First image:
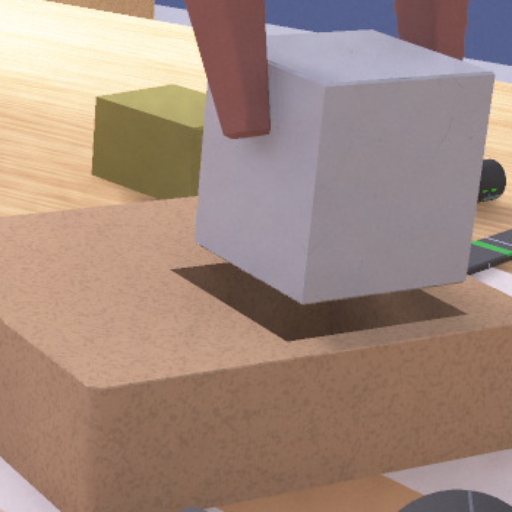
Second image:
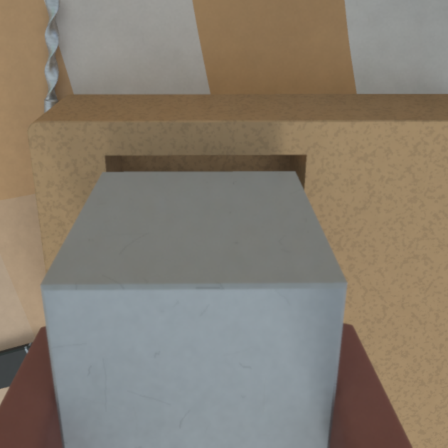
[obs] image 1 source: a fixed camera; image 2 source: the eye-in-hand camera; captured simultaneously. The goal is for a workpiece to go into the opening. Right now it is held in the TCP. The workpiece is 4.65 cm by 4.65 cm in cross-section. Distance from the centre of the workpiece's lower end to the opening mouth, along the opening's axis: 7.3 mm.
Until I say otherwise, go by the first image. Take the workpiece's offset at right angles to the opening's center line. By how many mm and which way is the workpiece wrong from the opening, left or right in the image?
1.9 mm right

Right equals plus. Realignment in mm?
-1.9 mm

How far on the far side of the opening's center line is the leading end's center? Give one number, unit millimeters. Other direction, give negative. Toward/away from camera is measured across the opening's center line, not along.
0.3

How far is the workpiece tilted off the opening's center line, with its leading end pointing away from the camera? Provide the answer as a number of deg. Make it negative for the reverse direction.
0
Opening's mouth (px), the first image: (316, 291)
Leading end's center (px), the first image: (327, 263)
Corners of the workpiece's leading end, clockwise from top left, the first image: (197, 244), (349, 226), (461, 282), (302, 305)
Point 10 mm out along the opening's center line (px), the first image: (320, 252)
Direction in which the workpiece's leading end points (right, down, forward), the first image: [-0.06, 0.92, 0.39]
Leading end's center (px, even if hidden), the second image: (199, 255)
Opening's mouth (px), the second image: (206, 244)
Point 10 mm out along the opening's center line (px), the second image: (206, 263)
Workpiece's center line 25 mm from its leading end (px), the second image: (198, 313)
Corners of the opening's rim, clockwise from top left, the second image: (104, 155), (306, 154), (295, 322), (117, 324)
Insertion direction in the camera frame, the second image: [-0.02, -0.35, 0.94]
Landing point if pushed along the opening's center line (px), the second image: (200, 241)
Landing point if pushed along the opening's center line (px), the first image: (324, 291)

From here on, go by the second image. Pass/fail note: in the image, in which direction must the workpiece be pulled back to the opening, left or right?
Right

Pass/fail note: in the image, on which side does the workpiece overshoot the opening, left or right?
Left
